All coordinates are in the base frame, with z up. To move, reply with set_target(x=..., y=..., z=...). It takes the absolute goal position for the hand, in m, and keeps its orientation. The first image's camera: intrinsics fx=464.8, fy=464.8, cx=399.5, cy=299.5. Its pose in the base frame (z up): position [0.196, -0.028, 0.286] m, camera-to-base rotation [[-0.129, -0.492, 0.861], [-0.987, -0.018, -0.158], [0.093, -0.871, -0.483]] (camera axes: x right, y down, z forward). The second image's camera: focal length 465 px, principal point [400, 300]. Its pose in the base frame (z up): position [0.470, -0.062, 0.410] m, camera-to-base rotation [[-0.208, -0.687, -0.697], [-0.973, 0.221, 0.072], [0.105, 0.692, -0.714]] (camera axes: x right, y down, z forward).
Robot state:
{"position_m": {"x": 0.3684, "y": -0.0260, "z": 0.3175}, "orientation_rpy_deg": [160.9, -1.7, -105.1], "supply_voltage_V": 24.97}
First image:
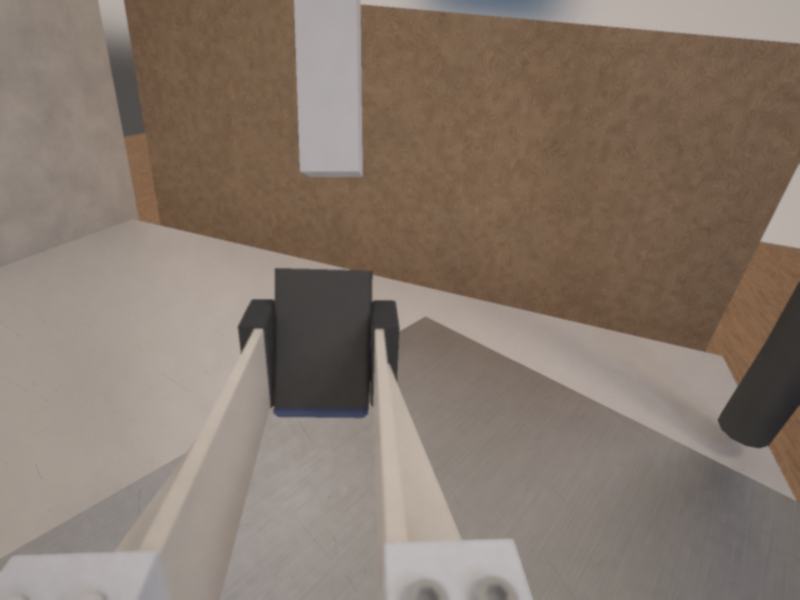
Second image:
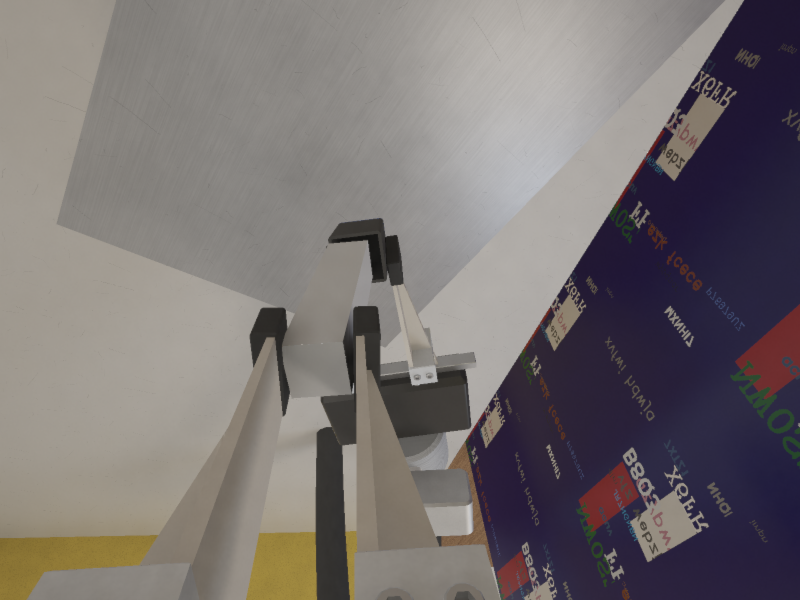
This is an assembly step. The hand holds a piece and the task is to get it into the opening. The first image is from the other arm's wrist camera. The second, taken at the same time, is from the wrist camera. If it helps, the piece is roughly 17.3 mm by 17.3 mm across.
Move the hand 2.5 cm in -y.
set_target(x=0.3684, y=-0.0510, z=0.3175)
